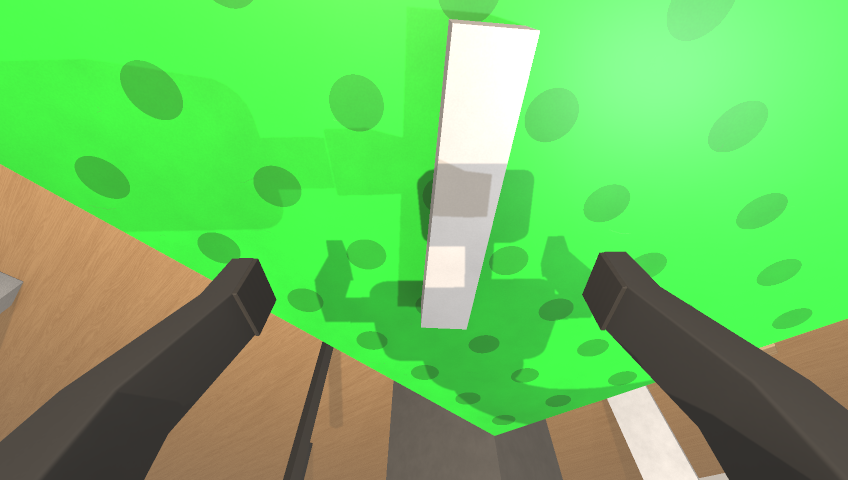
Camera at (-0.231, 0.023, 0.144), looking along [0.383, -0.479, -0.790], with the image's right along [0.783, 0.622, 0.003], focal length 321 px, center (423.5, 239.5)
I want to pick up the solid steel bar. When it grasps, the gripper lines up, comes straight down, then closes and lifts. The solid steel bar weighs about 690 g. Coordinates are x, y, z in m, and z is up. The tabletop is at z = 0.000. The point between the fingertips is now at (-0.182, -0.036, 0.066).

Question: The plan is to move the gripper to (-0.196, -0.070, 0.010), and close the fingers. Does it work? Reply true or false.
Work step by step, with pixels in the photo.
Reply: Open fingertips: (256, 226) and (469, 222)
Their height above the table: 0.010 m
Way in: a finger hits the solid steel bar at (475, 216).
Answer: false
